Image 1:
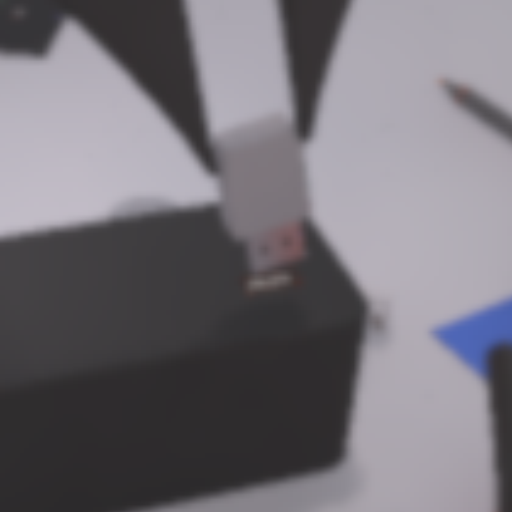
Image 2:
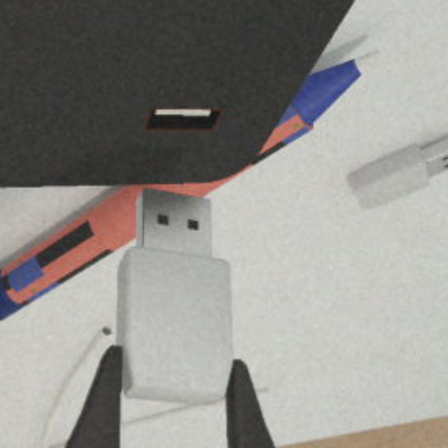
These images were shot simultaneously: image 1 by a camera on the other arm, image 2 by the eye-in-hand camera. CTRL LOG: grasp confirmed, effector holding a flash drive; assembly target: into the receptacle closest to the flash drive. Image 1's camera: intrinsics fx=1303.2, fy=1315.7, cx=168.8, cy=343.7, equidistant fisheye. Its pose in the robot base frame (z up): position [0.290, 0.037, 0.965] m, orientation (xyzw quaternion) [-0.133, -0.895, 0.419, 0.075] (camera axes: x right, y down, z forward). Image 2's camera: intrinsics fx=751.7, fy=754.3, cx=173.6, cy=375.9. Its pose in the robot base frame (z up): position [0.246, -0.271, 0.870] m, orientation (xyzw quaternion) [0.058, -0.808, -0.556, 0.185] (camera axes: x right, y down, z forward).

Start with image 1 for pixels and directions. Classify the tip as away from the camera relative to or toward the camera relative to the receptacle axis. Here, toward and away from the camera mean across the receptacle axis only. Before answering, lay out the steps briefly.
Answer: Image 1: tip at (274, 258), receptacle at (270, 281)
Image 2: tip at (173, 199), receptacle at (183, 119)
Let g be the gap along the axis, d the offset away from image 1's camera, and s the offset to the right in image 1
s ≈ 0.5 mm
In image 1 it looks 4.8 mm out along the axis: 0.8 g + 0.6 d = 4.8
In image 2 it looks 11.7 mm out along the axis: 0.81 g - 0.35 d + 0.47 s = 11.7
Solving: g = 11.2 mm, d = -6.9 mm
Final answer: Toward
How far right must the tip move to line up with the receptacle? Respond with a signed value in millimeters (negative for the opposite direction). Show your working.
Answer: Tip at (274, 258), receptacle at (270, 281)
Gap along the axis ≈ 11.1 mm
Pushed straight in, it lands at (271, 300)
Its miss has a component of 2.4 px right
Scale that way ≈ 4.51 px/mm
Offset = 2.4 / 4.51 = 0.5 mm
Final answer: -0.5
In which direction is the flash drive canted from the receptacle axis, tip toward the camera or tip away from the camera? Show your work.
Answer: If it were straight, the flash drive would be seen about 54° from end-on
It's seen about 46° from end-on
Its back end leans 54 - 46 = 8° toward the camera, so its tip points away from the camera
Final answer: Away
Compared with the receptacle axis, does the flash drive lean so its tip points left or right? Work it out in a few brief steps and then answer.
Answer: Tip at (274, 258)
30 mm back along its center line: (257, 149)
If it were straight, that would be at (285, 137)
The difference has a component of 26.6 px left
At about 5.0 px/mm, that's 26.6 / 5.0 = 5.3 mm
Its back end leans asin(5.3 / 30) = 10° that way, so its tip points right
Final answer: Right
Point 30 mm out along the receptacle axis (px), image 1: (280, 165)
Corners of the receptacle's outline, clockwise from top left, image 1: (240, 279), (292, 270), (300, 282), (248, 292)
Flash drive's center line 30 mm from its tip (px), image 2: (174, 366)
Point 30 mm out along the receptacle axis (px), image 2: (229, 277)
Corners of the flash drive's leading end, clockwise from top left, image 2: (143, 186), (211, 198), (202, 211), (136, 200)
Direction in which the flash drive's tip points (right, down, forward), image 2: [0.00, -0.94, 0.33]
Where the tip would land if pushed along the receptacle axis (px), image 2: (158, 145)
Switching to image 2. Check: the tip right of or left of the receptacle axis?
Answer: Left
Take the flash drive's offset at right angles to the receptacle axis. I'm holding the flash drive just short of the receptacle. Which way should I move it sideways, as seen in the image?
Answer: Right.
